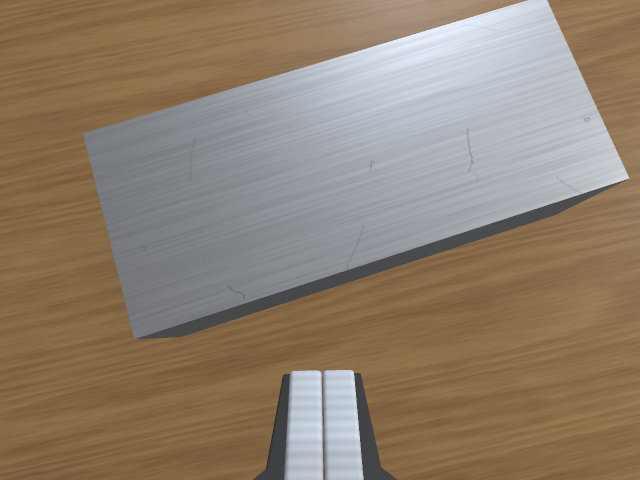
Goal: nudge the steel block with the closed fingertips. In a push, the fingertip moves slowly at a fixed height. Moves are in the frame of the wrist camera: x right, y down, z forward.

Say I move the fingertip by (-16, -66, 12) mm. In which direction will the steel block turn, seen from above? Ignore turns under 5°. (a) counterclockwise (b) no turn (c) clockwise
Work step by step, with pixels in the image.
The push goes from (322, 394) to (260, 126).
In the image, it goes mostly up.
The center of mass is at (349, 179).
The push's line passes left of the center of mass.
Pushing up, left of the center of mass, turns it clockwise.
Answer: c
